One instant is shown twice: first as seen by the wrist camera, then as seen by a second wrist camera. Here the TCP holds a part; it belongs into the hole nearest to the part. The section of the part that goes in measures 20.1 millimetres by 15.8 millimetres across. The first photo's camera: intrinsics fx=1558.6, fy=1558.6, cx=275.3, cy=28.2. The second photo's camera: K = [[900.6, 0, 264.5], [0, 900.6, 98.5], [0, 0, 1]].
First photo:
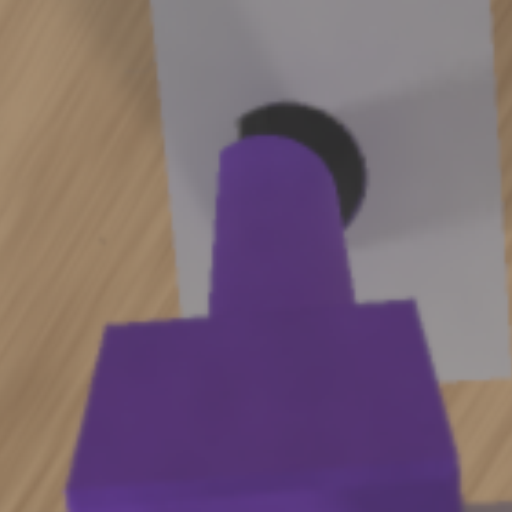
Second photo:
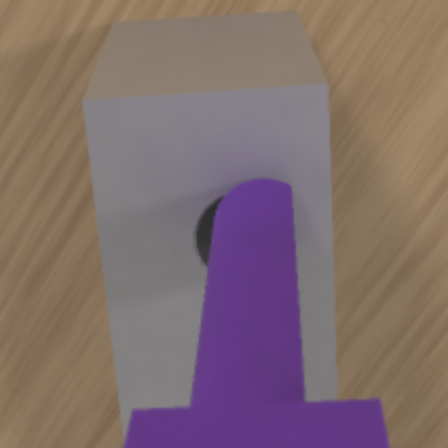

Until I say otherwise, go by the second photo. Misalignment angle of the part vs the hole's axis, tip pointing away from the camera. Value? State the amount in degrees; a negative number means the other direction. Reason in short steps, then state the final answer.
Tip at (264, 225)
50 mm back along its center line: (263, 375)
If it were straight, that would be at (286, 380)
The difference has a component of 6.7 px closer to the camera
At about 5.84 px/mm, that's 6.7 / 5.84 = 1.1 mm
Its tail end leans asin(1.1 / 50) = 1° that way, so its tip points farther from the camera
Answer: +1
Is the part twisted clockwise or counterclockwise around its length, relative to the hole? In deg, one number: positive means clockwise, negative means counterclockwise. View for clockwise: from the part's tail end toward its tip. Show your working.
Across its tip, its midline runs from (224, 227) to (304, 223)
Matched to the hole, that would run from (224, 227) to (304, 223)
So it's rolled about 0°
Answer: 0
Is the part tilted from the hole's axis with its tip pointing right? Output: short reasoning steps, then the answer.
Tip at (264, 225)
50 mm back along its center line: (263, 375)
If it were straight, that would be at (286, 380)
The difference has a component of 22.6 px left
At about 6.89 px/mm, that's 22.6 / 6.89 = 3.3 mm
Its tail end leans asin(3.3 / 50) = 4° that way, so its tip points right
Answer: yes
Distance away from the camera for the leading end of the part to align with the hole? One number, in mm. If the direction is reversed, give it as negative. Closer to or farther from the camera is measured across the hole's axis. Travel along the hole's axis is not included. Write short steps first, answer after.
The second photo: tip at (264, 225), hole at (248, 239)
The first photo: tip at (266, 204), hole at (288, 177)
Let g be the gap along the axis, d the offset away from the second photo's camera, and s the offset to the right in the second photo
s ≈ 3.6 mm
In the second photo it looks -2.4 mm out along the axis: 0.46 g + 0.89 d - 0.02 s = -2.4
In the first photo it looks 4.2 mm out along the axis: 0.28 g - 0.92 d + 0.28 s = 4.2
Solving: g = 1.0 mm, d = -3.2 mm
Answer: +3.2
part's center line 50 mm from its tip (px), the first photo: (270, 345)
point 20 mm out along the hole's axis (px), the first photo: (281, 220)
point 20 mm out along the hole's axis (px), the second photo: (253, 291)
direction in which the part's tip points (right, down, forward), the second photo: [0.00, -0.30, 0.95]
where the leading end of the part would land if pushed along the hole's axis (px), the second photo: (264, 223)
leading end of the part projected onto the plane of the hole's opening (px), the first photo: (266, 202)
